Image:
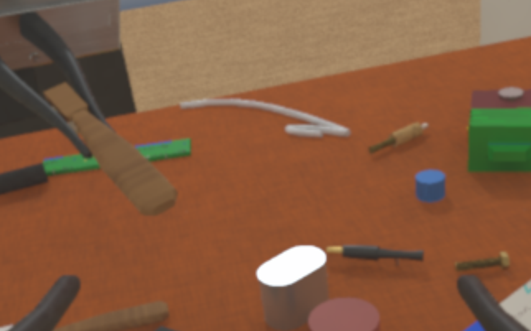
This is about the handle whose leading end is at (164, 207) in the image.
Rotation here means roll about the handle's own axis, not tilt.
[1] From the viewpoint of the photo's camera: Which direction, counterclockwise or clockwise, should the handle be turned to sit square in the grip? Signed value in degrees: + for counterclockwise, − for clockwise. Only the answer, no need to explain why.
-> -13

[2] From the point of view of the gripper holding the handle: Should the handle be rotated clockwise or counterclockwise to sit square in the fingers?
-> Counterclockwise
